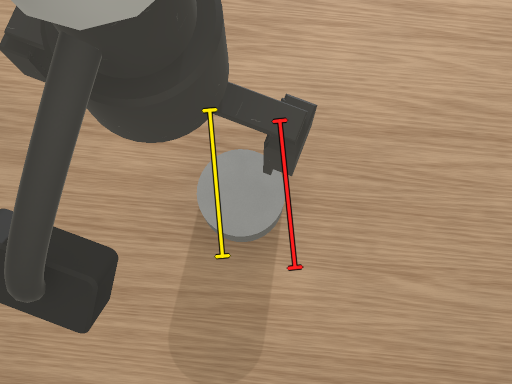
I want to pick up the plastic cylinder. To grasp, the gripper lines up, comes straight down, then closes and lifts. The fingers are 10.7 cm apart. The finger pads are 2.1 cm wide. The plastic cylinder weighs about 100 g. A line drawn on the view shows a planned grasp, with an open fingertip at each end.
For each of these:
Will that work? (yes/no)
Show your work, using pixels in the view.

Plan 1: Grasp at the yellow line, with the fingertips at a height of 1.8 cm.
Open fingertips: (209, 110) and (222, 256)
Way in: clear.
The fingers overlap it by 2.2 cm from their tips.
Width at the pads: 5.7 cm
Once gripped, the pads press on it about 20° from head-on.
Weight: about 100 g
Center of mass: (241, 196), 1.7 cm horizontally from the middle of where it's gripped
The pads can hold that.
Answer: yes
